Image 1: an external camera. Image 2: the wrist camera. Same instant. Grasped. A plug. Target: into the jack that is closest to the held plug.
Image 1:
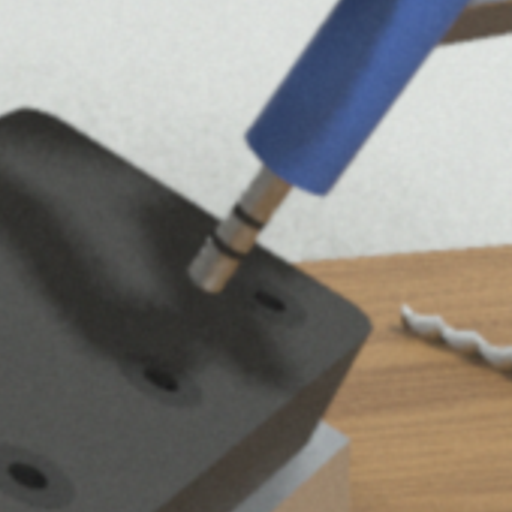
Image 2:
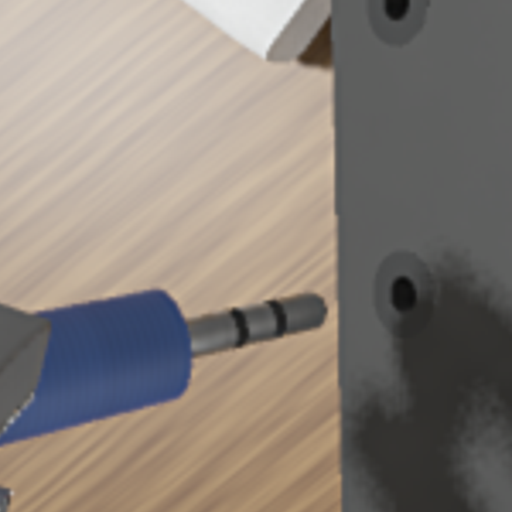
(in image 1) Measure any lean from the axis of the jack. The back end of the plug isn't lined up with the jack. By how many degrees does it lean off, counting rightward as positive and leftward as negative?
+8°
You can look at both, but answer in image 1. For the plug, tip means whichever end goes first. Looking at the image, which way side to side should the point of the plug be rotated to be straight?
Right
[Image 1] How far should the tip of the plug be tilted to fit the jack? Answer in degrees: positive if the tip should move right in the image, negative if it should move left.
+8°
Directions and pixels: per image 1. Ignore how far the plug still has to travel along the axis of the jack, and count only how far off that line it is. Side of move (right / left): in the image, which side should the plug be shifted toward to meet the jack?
Right
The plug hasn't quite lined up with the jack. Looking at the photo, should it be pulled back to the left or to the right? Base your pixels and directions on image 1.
It should be pulled back to the right.
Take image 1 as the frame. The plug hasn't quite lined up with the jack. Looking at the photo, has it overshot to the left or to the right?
It has overshot to the left.
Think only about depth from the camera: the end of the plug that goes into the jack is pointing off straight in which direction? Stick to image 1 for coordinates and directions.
Toward the camera
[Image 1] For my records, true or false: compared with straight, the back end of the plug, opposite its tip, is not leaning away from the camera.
False
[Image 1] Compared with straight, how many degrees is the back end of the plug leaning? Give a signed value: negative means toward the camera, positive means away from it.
+4°
